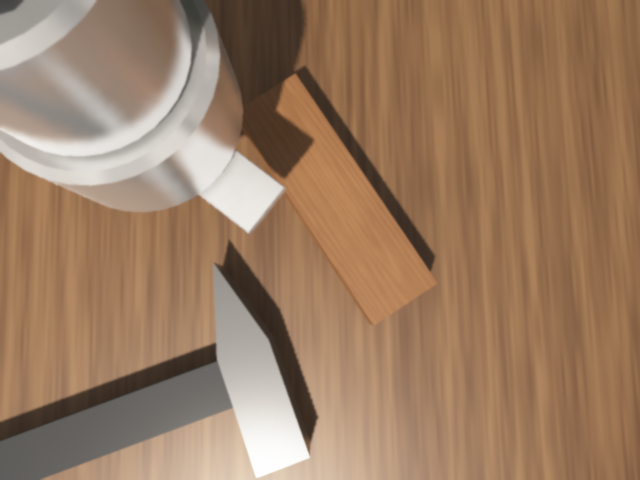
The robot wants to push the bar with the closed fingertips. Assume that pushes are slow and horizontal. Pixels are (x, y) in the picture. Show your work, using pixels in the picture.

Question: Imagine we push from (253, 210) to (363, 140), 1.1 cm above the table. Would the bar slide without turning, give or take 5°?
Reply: Center of mass: (333, 201)
Looking along the push, its line passes 2.1 cm left of the center of mass.
Pushing on the left turns it clockwise.
Answer: No
